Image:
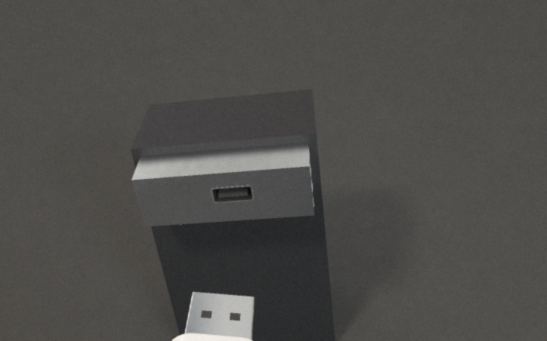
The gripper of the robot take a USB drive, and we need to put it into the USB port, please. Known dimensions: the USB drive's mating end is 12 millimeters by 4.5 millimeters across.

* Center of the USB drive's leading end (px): [223, 302]
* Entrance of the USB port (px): [232, 194]
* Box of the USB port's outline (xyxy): [211, 186, 252, 202]
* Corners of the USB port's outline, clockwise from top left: [211, 189], [250, 186], [252, 199], [214, 202]
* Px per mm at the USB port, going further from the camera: 2.5
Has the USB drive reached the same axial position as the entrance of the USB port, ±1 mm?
No
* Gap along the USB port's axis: 75 mm
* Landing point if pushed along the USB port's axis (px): [245, 115]
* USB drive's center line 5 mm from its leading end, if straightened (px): [220, 322]
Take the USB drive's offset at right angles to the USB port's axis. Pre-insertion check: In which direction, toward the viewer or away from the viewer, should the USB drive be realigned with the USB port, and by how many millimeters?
Away from the viewer, 30 mm
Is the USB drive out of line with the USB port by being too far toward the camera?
Yes
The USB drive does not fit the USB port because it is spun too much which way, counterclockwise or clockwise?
clockwise
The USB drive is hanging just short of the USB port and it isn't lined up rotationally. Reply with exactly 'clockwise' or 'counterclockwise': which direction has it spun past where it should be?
clockwise
